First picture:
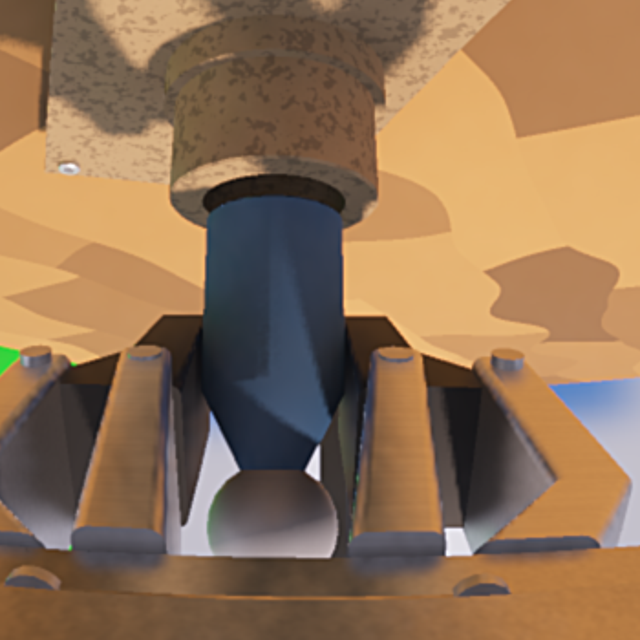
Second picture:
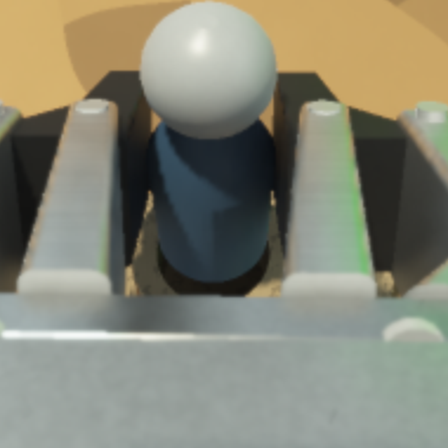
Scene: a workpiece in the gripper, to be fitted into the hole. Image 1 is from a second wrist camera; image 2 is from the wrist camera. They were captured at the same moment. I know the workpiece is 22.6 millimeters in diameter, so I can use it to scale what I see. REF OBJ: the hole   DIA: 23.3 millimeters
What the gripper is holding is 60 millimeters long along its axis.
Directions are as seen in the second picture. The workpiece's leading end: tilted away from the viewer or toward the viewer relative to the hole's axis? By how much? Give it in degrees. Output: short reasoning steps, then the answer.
Leading end at (213, 231)
50 mm back along its center line: (208, 70)
If it were straight, that would be at (208, 70)
The difference has a component of 0.0 px away from the viewer
At about 5.03 px/mm, that's 0.0 / 5.03 = 0.0 mm
Its back end leans asin(0.0 / 50) = 0° that way
Answer: 0°
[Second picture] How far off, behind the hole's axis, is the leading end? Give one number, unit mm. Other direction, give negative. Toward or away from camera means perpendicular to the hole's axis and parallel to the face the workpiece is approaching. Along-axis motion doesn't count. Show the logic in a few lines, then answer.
The second picture: leading end at (213, 231), hole at (213, 251)
The first picture: leading end at (274, 220), hole at (273, 204)
Let g be the gap along the axis, d the offset away from the second picture's camera, and s the offset to the right in the second picture
s ≈ 0.1 mm
In the second picture it looks 3.9 mm out along the axis: 0.45 g + 0.89 d = 3.9
In the first picture it looks 2.8 mm out along the axis: 0.92 g + 0.39 d + 0.02 s = 2.8
Solving: g = 1.5 mm, d = 3.6 mm
Answer: 3.6
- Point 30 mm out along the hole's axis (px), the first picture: (272, 387)
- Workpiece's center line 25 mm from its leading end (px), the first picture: (273, 368)
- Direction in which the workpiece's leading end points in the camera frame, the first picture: [0.01, -0.98, 0.18]
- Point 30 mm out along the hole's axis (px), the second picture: (211, 171)
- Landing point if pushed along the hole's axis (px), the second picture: (213, 235)
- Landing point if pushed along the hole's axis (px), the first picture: (274, 212)
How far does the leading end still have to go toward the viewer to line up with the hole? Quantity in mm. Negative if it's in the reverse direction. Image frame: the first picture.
3.6
